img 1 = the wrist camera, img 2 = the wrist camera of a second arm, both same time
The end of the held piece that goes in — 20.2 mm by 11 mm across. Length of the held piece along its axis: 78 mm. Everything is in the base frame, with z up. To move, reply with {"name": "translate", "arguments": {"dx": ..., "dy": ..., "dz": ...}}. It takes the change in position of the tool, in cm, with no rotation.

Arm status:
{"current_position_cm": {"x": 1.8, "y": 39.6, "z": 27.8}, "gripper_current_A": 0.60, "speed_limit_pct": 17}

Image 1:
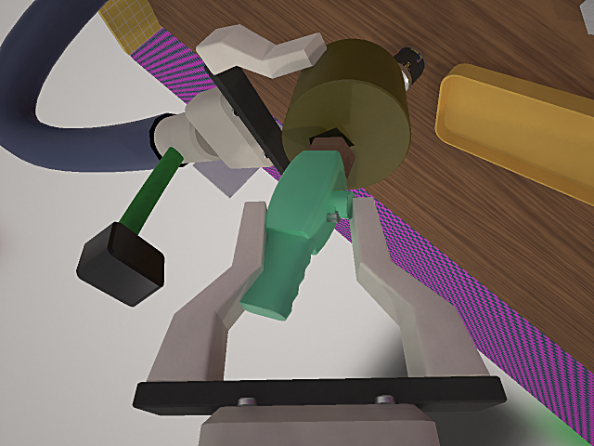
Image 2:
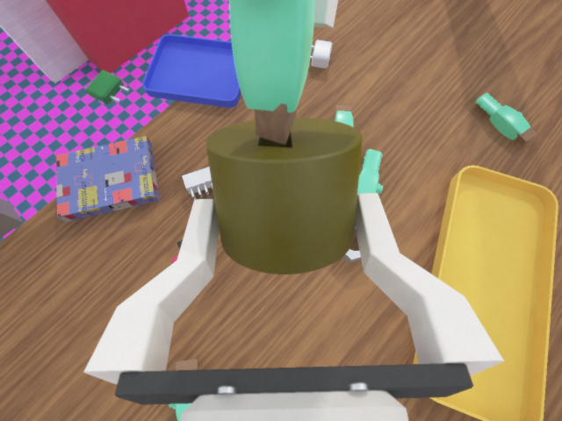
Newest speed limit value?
17%

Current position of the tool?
{"x": 1.8, "y": 39.6, "z": 27.8}
